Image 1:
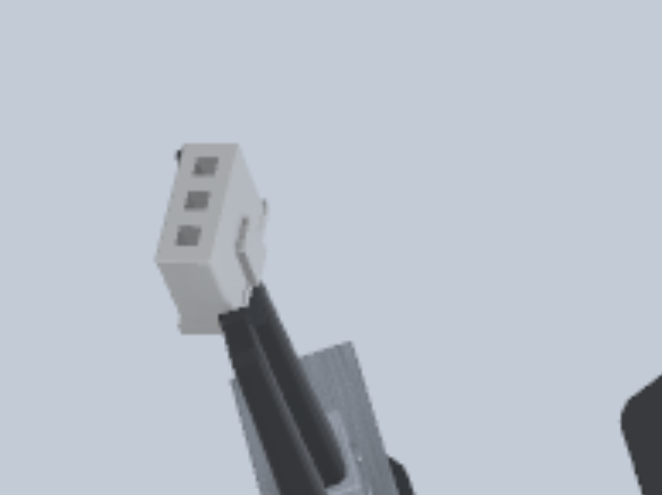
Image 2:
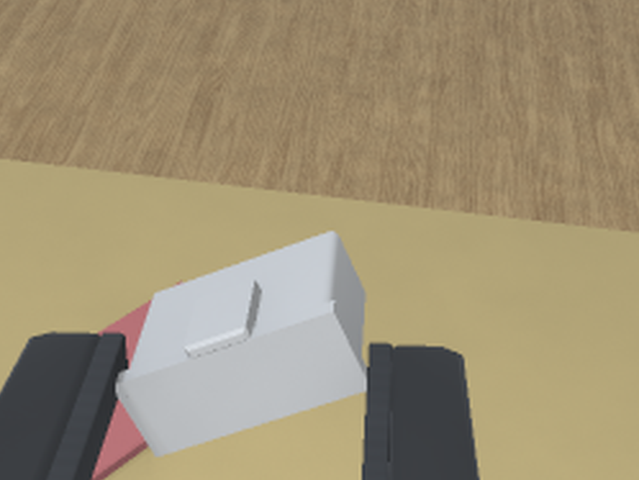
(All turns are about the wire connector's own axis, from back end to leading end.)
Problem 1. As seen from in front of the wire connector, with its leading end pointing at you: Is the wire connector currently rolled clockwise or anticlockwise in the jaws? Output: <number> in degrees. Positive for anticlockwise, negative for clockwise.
-24
